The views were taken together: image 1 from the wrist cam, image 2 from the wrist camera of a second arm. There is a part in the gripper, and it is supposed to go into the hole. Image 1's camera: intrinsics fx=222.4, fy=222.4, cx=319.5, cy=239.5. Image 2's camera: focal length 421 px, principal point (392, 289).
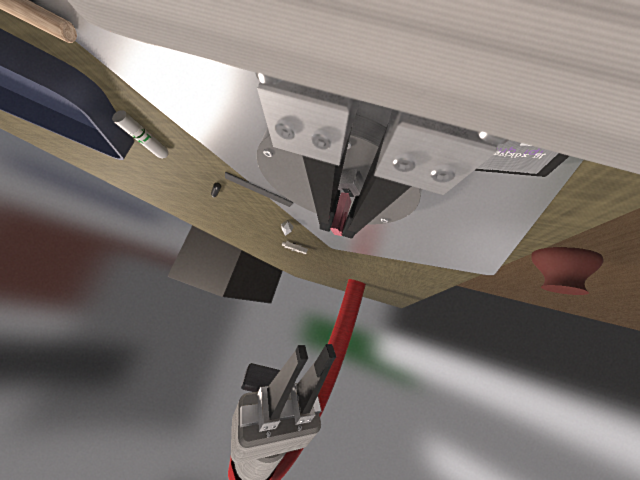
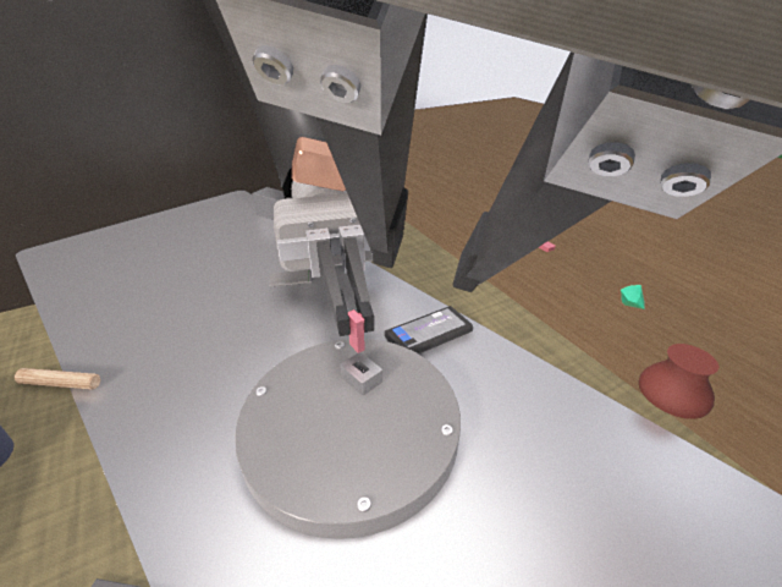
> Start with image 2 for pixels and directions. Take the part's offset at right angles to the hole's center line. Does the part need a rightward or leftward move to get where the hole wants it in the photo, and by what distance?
Rightward, 1.5 mm

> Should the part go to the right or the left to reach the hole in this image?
The right

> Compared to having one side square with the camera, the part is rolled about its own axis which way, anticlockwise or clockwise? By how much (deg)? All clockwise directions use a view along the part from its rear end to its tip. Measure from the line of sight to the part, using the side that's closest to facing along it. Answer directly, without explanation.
anticlockwise, 28°

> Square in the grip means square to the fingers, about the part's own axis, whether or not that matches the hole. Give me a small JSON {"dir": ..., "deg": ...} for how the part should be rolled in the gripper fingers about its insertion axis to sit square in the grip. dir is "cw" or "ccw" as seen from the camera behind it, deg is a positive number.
{"dir": "cw", "deg": 21}

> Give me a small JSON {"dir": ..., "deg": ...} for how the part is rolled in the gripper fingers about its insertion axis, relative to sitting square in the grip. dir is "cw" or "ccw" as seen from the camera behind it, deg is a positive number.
{"dir": "ccw", "deg": 21}

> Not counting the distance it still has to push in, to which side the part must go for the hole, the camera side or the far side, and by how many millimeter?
To the camera side, 9.3 mm.

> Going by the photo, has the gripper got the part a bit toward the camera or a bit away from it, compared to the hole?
A bit away from the camera, 9.3 mm.

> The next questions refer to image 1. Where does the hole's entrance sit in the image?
(348, 192)

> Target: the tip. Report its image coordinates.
(346, 196)

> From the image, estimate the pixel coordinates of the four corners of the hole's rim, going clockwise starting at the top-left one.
(341, 188), (349, 188), (354, 196), (347, 196)

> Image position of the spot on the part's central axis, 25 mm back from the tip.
(336, 231)

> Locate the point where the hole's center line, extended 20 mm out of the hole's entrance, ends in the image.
(340, 218)

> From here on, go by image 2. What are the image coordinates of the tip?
(357, 347)

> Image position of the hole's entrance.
(361, 366)

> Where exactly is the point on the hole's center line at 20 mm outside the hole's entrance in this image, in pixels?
(359, 343)

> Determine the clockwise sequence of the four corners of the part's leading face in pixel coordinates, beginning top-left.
(349, 344), (356, 341), (364, 350), (358, 353)

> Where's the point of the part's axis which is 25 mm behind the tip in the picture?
(355, 316)

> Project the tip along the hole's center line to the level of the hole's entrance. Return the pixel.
(357, 356)

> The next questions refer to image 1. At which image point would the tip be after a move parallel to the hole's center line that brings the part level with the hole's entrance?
(349, 185)

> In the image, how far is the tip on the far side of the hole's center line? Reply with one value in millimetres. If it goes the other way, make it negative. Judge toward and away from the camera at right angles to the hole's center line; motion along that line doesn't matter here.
-9.5

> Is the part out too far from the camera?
No
